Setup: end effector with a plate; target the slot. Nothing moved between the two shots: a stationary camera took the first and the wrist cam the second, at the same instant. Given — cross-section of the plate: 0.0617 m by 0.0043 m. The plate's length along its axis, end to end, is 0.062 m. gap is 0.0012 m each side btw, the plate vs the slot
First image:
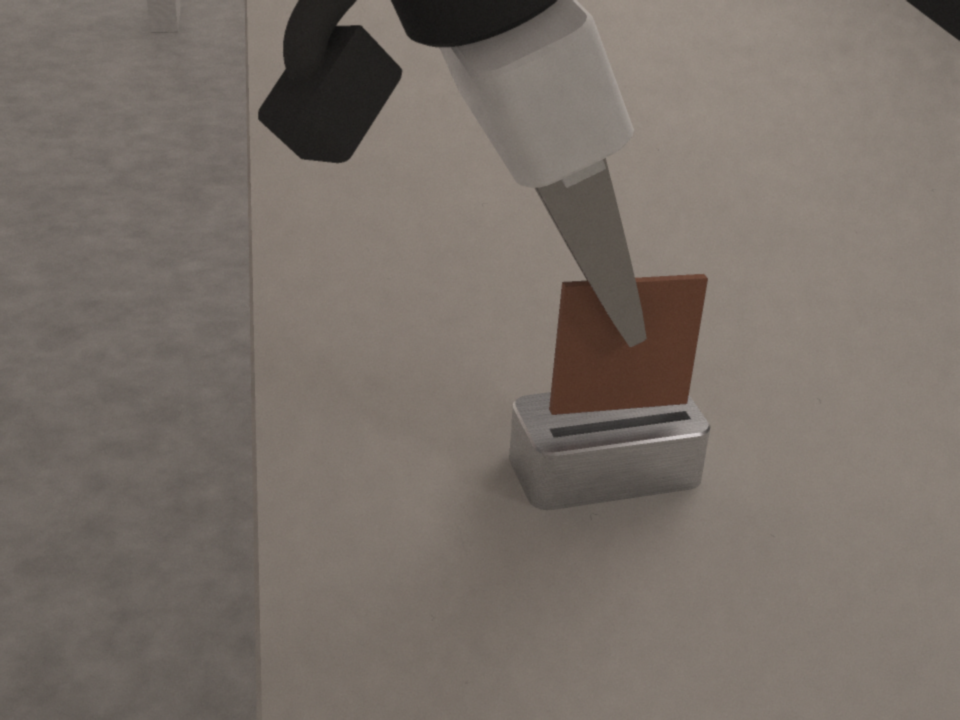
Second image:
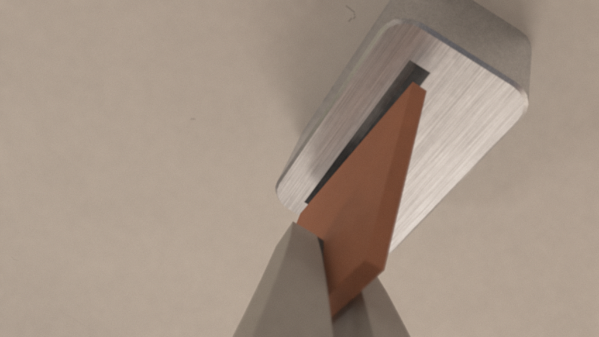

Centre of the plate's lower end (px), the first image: (618, 407)
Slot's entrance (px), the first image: (620, 424)
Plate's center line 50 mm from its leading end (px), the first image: (632, 305)
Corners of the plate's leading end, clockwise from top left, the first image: (548, 410), (683, 399), (687, 404), (551, 415)
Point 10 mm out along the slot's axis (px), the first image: (623, 405)
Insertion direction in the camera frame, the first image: [-0.04, 0.83, 0.55]
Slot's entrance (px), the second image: (360, 144)
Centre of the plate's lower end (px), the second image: (356, 158)
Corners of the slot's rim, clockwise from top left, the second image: (409, 59), (430, 72), (321, 212), (304, 202)
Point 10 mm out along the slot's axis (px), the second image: (353, 164)
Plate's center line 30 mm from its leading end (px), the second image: (332, 232)
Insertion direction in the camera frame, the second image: [0.28, -0.59, 0.75]
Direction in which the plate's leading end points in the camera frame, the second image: [0.26, -0.63, 0.73]
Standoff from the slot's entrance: 0.0094 m
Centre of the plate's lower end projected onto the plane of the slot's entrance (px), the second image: (364, 139)
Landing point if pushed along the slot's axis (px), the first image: (616, 424)
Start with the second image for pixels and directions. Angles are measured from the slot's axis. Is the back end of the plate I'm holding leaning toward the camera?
No.
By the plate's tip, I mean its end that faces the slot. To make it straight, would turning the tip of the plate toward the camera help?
No
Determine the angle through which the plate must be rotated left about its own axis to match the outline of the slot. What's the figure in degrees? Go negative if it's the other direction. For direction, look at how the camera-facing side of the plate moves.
+2.4
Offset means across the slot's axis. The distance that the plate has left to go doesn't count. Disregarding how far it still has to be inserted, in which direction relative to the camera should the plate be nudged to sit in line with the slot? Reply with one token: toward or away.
away
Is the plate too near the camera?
Yes
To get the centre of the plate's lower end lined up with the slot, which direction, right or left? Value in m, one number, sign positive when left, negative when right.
+0.0004
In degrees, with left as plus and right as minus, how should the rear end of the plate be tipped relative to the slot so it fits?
+1.7°
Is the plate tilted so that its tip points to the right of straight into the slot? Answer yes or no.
no
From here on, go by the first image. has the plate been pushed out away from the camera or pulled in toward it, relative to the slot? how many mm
pulled in toward the camera, 0.9 mm
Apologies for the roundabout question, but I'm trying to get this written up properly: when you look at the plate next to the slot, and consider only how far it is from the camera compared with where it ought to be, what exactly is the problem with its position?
It's too close to the camera
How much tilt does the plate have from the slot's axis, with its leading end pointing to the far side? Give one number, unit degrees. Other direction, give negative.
-2.6
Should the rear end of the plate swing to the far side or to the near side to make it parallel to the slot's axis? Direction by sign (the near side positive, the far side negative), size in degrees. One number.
+2.6
